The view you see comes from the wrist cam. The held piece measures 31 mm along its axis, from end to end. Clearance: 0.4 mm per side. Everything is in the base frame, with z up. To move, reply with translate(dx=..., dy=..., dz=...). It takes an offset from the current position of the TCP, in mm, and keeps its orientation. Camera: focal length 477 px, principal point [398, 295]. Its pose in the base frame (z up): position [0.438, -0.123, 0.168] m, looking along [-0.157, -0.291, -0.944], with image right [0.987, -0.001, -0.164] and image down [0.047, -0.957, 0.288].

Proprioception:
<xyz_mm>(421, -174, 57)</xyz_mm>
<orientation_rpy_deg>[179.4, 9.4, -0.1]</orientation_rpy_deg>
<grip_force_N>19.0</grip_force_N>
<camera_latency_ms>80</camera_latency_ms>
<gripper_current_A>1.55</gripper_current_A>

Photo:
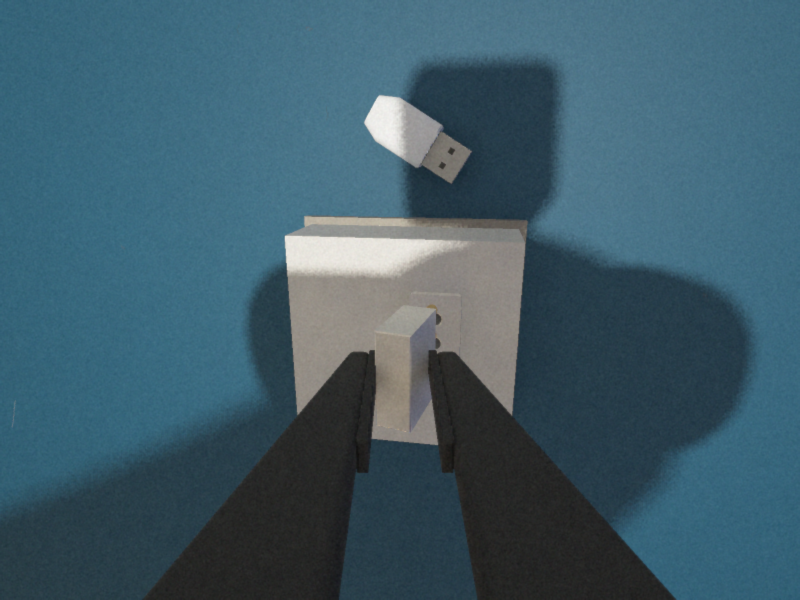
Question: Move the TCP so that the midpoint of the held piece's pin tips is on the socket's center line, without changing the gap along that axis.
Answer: translate(dx=0, dy=-6, dz=0)
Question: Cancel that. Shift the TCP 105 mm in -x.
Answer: translate(dx=-105, dy=0, dz=0)
